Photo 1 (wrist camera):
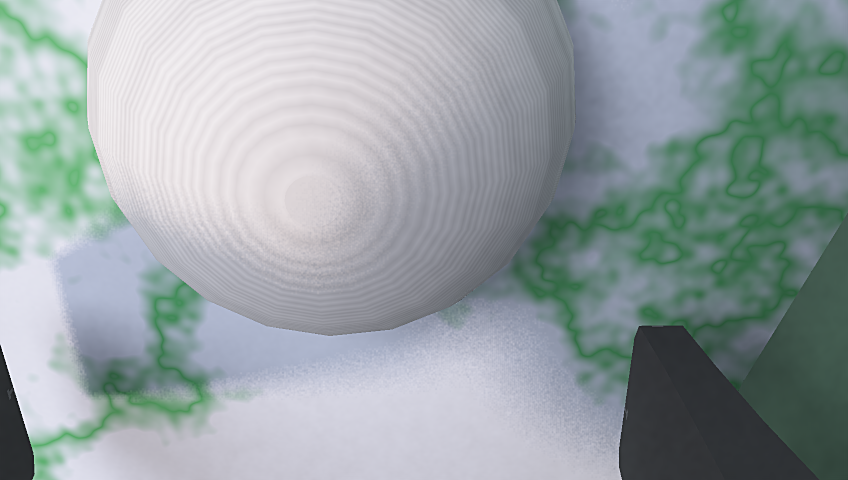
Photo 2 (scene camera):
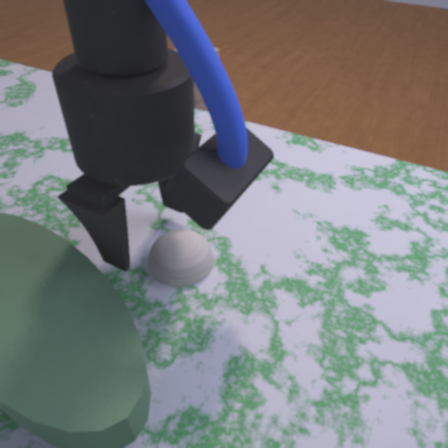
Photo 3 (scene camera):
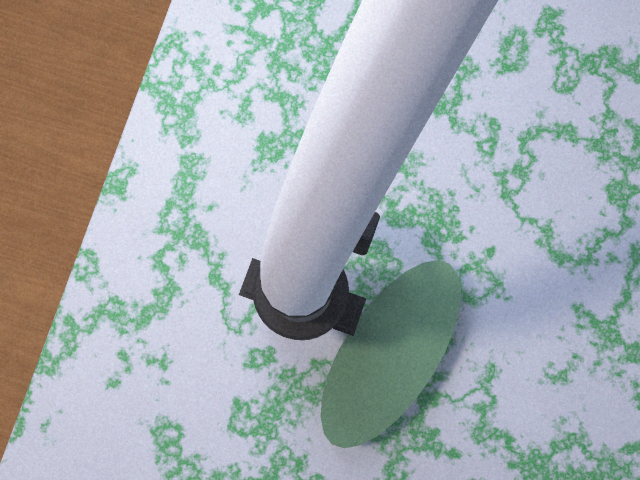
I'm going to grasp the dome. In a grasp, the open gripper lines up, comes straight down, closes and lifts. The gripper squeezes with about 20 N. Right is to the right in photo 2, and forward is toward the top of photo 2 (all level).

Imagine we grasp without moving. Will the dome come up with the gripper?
No
